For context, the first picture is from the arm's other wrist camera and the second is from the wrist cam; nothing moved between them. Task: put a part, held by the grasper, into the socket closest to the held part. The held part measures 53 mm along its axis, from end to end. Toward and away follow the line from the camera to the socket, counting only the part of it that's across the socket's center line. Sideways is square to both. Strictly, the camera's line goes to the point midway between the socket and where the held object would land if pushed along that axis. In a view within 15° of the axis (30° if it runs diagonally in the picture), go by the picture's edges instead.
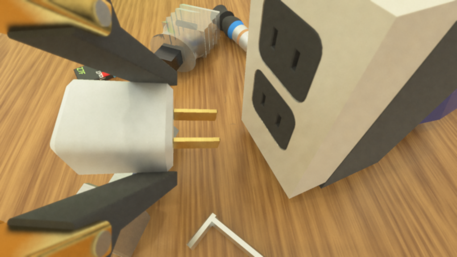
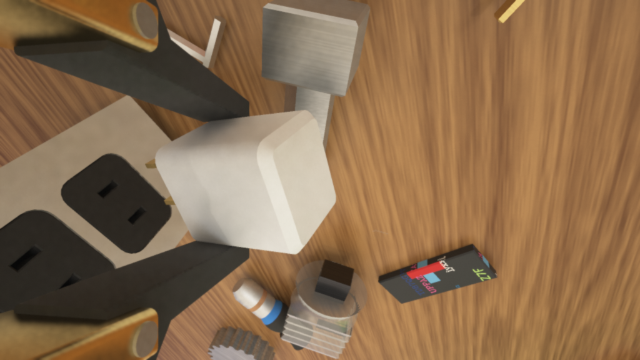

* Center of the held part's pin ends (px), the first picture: (217, 128)
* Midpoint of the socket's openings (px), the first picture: (270, 110)
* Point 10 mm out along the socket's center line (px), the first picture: (249, 117)
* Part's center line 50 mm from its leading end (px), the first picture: (79, 128)
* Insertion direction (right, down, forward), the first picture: [0.92, -0.32, 0.24]
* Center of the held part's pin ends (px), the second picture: (163, 179)
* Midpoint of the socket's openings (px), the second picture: (123, 202)
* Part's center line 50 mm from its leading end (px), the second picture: (299, 180)
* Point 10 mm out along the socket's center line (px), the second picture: (138, 193)
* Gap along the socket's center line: 24 mm
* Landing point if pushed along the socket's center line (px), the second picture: (123, 202)
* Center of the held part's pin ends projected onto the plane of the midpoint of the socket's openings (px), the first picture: (270, 110)

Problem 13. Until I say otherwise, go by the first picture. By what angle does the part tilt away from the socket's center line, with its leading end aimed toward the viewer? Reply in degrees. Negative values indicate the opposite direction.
+2

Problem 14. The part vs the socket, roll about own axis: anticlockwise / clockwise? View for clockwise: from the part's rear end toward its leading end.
Clockwise

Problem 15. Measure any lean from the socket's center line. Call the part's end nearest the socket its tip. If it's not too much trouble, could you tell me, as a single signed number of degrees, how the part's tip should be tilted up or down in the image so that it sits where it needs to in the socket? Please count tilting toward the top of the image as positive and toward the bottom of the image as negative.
+19°

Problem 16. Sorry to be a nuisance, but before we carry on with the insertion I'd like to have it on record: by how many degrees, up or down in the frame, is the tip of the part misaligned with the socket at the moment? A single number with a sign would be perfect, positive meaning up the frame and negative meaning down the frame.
-19°

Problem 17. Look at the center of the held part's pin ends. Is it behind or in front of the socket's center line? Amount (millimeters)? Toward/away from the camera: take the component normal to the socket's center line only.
0 mm

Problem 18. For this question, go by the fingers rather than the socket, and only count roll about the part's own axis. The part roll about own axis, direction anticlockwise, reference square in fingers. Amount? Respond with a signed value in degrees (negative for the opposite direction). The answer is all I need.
+30
